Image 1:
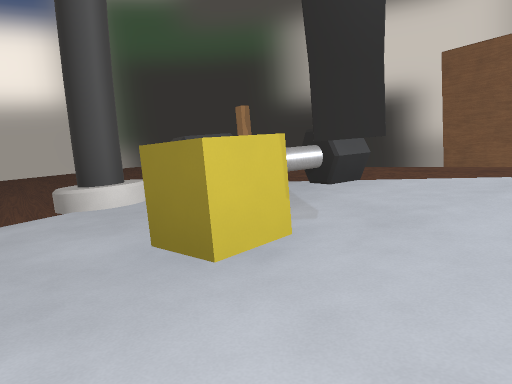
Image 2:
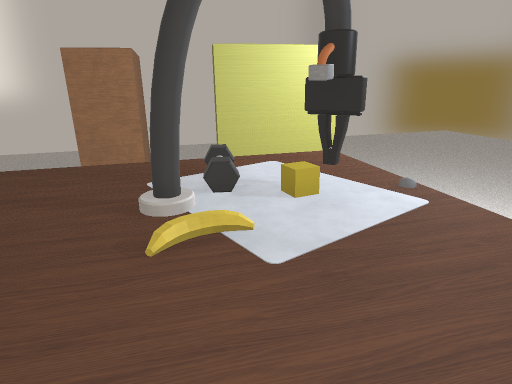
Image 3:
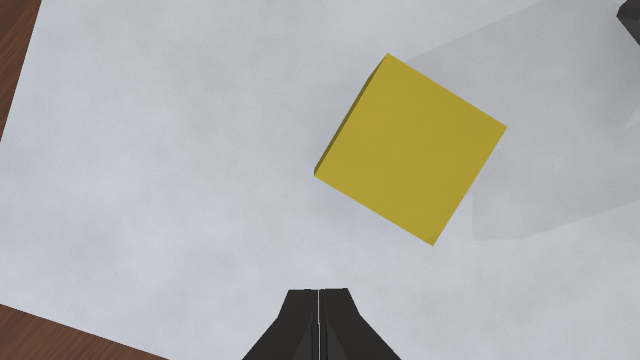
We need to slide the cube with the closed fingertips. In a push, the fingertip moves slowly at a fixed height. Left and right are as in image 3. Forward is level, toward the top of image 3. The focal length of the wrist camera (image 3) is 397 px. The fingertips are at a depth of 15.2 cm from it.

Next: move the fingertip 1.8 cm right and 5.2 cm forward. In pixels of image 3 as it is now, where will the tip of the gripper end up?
(365, 183)

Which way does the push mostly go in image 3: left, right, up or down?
up

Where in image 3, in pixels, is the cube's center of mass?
(396, 150)

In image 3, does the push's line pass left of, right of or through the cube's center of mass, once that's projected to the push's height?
Left of it

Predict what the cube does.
It slides, and turns clockwise by about 10° (seen from above).

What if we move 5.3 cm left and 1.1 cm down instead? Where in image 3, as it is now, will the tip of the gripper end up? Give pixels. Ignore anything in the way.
(189, 306)

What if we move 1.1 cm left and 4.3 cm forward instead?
(289, 208)
